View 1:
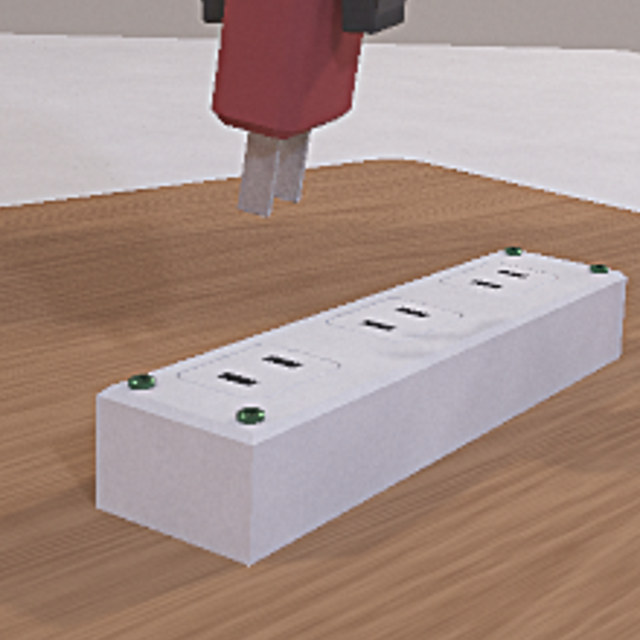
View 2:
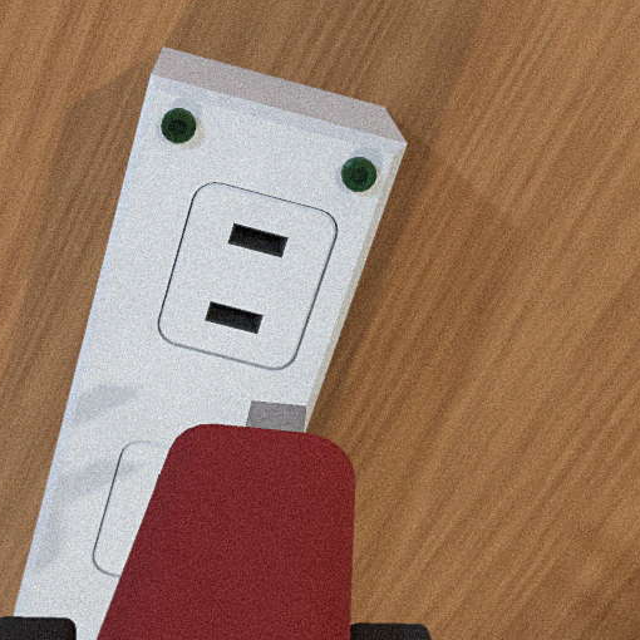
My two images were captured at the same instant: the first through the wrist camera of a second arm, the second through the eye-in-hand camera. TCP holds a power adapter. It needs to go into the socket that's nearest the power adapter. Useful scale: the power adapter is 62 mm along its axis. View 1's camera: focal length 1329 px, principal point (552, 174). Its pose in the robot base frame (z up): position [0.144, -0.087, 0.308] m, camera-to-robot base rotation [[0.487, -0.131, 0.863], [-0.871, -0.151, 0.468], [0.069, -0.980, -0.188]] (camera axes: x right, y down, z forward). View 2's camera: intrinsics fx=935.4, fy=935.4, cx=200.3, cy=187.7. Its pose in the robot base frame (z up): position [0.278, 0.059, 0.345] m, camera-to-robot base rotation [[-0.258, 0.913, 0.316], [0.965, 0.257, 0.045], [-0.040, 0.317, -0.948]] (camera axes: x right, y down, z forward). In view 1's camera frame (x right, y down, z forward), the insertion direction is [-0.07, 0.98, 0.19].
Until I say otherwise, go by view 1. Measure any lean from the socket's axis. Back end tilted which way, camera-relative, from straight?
Toward the camera.
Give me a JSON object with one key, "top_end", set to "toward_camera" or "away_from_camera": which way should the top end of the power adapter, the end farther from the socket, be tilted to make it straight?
{"top_end": "away_from_camera"}
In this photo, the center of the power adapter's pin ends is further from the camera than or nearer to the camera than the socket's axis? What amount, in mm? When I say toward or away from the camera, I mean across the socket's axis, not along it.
Further, 9.8 mm
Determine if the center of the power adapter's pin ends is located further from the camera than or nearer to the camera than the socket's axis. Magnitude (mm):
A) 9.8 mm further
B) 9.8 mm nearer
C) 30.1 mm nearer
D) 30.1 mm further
A
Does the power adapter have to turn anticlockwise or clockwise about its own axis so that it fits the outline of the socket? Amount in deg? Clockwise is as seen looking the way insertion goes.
Clockwise, 14.7 degrees
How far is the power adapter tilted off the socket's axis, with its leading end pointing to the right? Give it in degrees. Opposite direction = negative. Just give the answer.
-6.4
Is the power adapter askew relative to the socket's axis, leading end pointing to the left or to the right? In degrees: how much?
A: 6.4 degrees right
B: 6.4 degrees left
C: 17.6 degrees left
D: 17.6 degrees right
B
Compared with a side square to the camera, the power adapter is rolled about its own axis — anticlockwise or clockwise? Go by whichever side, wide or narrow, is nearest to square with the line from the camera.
Clockwise
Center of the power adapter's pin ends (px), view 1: (269, 206)
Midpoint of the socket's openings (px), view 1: (260, 370)
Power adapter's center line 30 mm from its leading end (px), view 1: (291, 55)
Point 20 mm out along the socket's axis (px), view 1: (263, 268)
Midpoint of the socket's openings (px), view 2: (245, 279)
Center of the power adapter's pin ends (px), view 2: (277, 455)
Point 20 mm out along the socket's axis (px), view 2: (246, 345)
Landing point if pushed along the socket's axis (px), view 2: (269, 336)
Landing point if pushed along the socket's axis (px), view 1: (264, 353)
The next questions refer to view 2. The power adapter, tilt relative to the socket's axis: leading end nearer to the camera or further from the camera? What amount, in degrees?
Further, 2.3 degrees
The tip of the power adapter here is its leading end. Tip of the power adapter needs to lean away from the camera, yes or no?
No
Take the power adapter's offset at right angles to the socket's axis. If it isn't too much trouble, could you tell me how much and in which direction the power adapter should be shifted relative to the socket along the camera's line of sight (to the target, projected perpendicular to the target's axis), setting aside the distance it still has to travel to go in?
9.3 mm toward the camera
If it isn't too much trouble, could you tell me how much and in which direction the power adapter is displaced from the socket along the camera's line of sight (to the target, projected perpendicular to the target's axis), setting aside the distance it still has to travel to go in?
9.3 mm away from the camera
